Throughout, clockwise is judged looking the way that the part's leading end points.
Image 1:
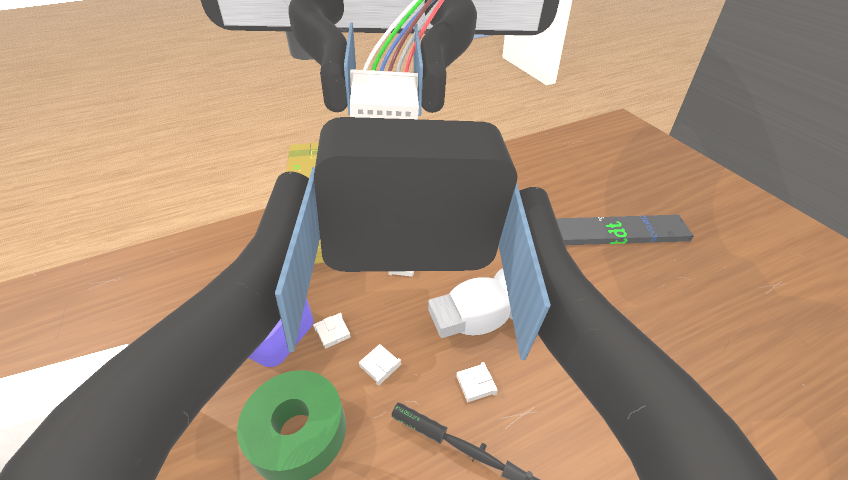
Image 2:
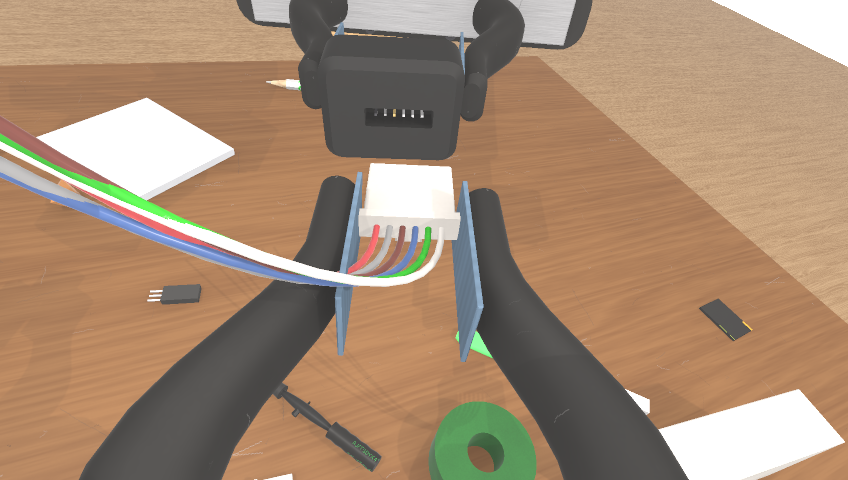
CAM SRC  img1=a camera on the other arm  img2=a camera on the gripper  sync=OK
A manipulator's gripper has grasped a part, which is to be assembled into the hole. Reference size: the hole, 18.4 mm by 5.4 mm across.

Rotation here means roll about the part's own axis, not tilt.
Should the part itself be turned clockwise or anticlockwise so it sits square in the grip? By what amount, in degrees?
Clockwise, 2.8°
